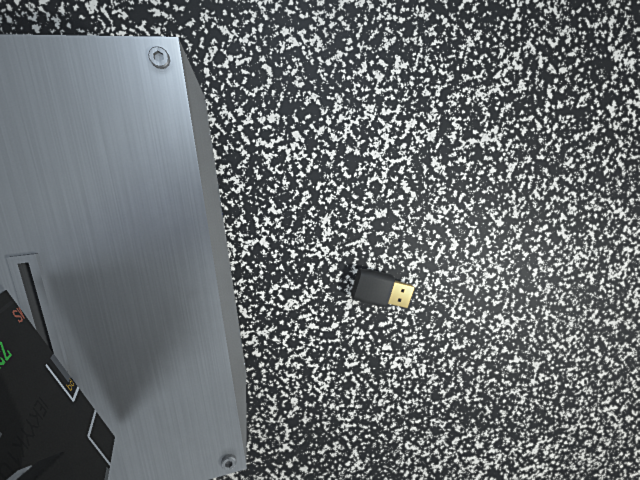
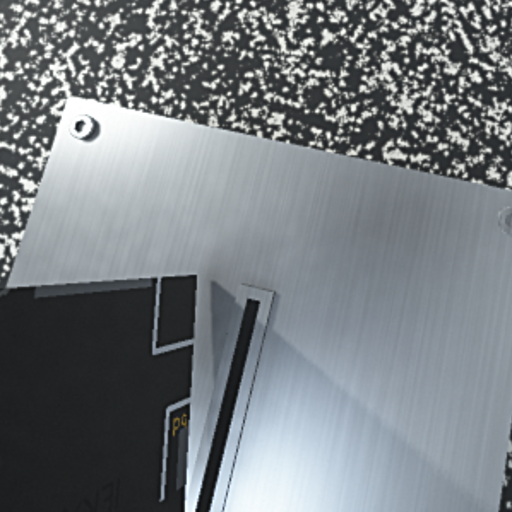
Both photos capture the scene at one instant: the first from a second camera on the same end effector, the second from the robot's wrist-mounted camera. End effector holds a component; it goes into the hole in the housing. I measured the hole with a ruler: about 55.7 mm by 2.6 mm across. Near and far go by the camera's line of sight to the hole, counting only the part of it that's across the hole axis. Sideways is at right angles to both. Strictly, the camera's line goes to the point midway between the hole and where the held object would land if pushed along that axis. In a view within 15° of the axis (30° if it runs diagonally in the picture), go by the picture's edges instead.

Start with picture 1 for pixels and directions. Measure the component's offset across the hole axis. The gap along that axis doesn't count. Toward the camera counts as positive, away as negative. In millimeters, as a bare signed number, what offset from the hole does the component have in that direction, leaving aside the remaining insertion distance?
1
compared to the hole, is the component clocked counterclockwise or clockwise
counterclockwise
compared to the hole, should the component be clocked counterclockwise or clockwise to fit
clockwise
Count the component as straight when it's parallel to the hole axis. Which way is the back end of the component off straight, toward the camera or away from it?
Toward the camera, by 11°.
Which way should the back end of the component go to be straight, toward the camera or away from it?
Away from the camera, by 11°.
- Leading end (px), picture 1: (64, 371)
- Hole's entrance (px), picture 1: (49, 355)
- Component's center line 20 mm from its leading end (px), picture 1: (40, 417)
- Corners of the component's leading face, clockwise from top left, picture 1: (5, 295), (10, 294), (112, 433), (109, 435)
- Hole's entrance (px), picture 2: (214, 462)
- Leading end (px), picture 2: (186, 440)
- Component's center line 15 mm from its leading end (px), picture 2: (125, 475)
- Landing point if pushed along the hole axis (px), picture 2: (194, 432)
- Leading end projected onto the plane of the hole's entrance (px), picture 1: (71, 364)
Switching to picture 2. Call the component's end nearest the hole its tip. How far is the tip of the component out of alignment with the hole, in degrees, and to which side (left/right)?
13 degrees, right
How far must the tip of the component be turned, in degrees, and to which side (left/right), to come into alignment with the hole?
13 degrees, left
